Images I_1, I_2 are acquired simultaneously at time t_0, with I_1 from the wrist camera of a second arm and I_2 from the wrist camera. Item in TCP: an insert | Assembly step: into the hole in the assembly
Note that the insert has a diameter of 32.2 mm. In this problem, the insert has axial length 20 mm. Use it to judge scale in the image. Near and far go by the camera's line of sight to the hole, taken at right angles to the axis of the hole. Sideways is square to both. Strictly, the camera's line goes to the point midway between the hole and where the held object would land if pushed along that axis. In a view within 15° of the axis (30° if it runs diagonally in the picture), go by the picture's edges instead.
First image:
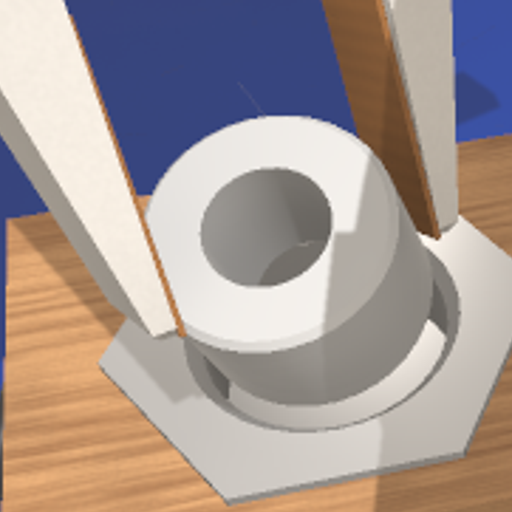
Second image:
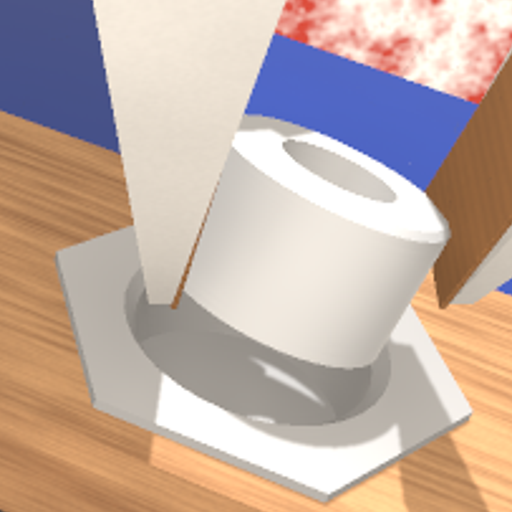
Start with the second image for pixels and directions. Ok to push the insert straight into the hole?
No. Tilt the insert's upper end 7 deg to the left and 15 deg toward the viewer, pivoting on its leading end. Then guide it straight in.
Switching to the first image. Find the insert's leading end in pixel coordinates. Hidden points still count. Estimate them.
x=314, y=294
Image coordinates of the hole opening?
x=323, y=320
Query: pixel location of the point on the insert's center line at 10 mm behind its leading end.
x=291, y=262
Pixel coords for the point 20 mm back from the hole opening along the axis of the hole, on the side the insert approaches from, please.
x=290, y=220
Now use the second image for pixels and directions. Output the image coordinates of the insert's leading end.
x=269, y=297
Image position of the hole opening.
x=257, y=328
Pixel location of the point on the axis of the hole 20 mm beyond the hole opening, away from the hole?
x=302, y=211
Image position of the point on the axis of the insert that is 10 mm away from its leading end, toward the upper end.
x=303, y=235
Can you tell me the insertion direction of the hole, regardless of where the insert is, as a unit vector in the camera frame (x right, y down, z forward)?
[-0.16, 0.77, 0.62]
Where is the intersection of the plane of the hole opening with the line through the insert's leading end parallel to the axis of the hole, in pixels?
x=257, y=328
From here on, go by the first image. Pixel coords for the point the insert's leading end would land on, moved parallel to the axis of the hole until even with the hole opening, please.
x=323, y=320
